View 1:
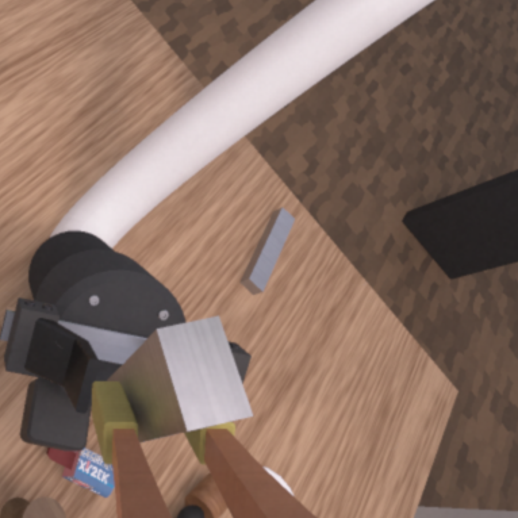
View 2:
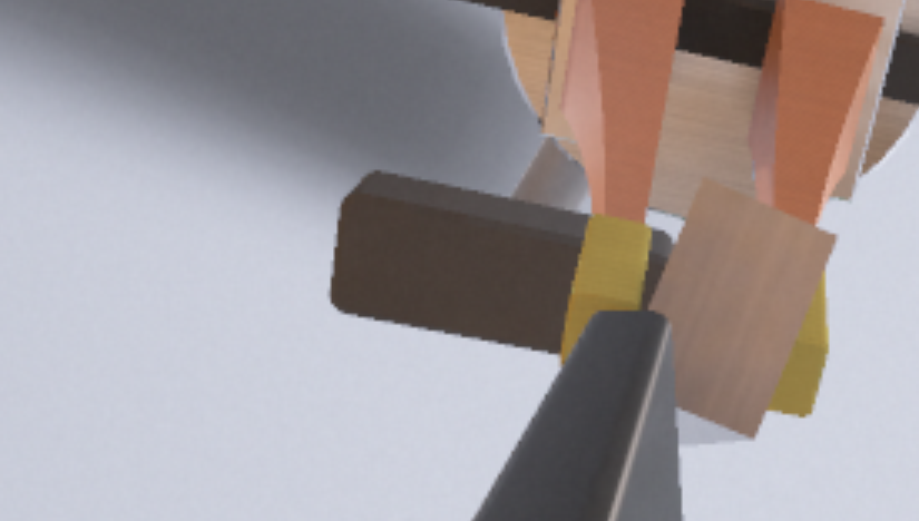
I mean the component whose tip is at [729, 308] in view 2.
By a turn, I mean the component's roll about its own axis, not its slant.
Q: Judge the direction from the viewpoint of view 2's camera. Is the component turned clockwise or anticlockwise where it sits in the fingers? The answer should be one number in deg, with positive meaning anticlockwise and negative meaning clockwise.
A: -12
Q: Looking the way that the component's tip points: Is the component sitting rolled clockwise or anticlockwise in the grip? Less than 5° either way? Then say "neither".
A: anticlockwise
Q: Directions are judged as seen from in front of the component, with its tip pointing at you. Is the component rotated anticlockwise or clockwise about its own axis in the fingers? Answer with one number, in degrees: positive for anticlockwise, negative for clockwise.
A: -12
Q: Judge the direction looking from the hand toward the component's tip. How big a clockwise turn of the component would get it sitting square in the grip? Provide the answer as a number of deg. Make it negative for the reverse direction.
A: 12
